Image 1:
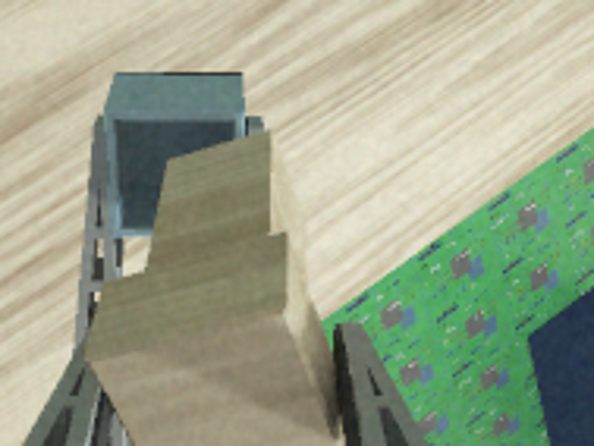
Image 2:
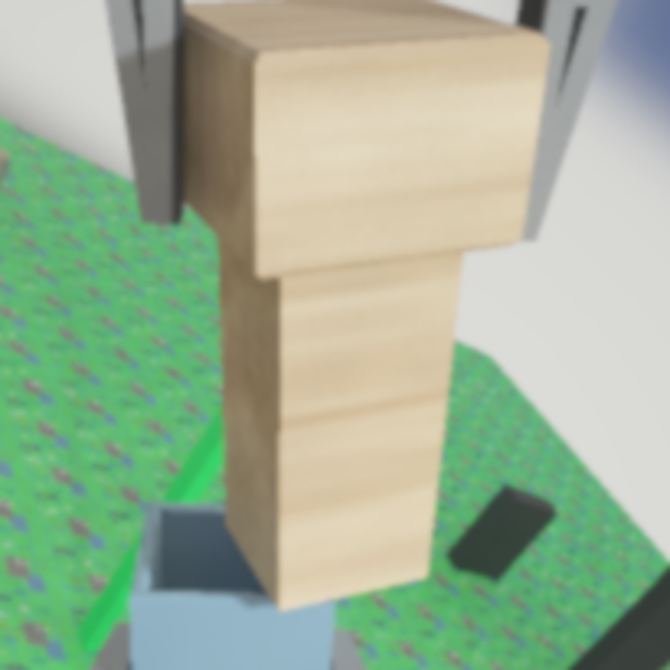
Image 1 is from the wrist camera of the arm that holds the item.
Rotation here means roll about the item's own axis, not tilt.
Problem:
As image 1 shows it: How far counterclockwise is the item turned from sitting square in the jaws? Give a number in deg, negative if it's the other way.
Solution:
20.0

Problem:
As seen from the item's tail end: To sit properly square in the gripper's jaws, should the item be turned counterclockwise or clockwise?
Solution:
clockwise

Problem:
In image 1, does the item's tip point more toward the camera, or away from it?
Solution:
away

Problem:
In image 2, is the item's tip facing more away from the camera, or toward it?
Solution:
away

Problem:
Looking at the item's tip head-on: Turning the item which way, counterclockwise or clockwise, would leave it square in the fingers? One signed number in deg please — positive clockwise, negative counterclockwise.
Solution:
-20.0
